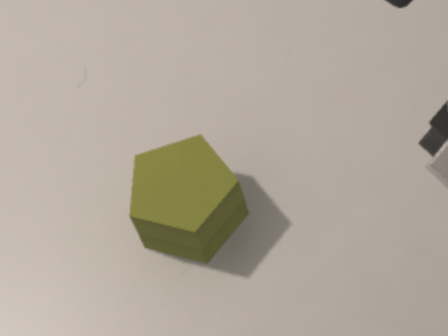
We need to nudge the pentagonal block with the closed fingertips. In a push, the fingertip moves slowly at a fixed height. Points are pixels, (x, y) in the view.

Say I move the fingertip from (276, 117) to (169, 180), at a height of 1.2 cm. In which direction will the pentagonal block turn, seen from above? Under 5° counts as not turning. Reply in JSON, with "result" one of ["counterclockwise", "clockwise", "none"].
{"result": "counterclockwise"}

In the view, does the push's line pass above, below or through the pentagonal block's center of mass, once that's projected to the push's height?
Above it

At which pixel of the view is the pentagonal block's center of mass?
(186, 199)

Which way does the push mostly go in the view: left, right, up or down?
left
